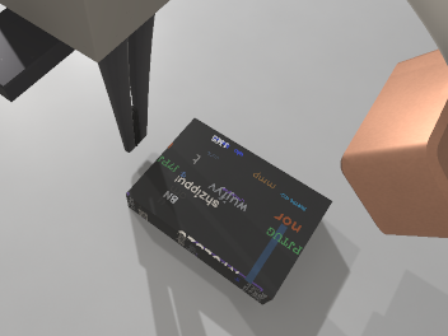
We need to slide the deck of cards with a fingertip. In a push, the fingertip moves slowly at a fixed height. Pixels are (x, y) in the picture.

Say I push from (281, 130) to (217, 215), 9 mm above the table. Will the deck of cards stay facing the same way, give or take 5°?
Yes
